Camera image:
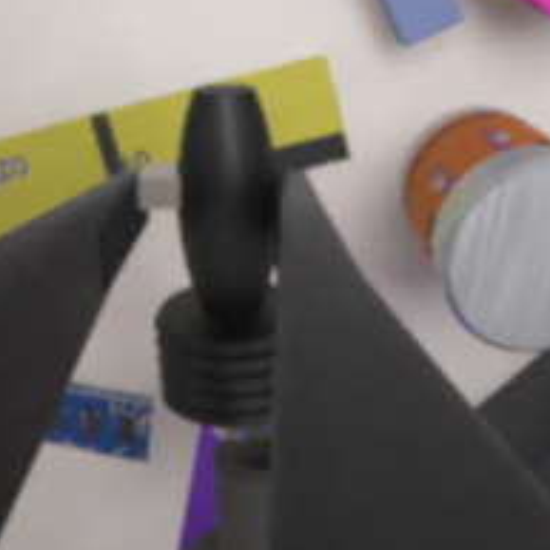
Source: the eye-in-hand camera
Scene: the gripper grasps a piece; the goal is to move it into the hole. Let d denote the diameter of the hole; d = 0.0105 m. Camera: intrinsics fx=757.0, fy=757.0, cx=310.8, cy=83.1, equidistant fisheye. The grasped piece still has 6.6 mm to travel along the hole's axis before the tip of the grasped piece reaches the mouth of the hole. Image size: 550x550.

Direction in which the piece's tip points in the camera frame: [0.01, 0.99, 0.16]
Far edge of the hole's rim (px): (260, 438)
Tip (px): (238, 426)
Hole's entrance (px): (261, 454)
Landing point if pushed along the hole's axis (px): (240, 454)
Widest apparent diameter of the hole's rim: 55 px
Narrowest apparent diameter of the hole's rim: 31 px
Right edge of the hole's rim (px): (288, 452)

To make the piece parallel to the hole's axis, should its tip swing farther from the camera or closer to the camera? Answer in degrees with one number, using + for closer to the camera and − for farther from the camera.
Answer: 1

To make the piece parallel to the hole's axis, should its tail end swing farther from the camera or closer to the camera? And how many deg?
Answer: Farther, 1°
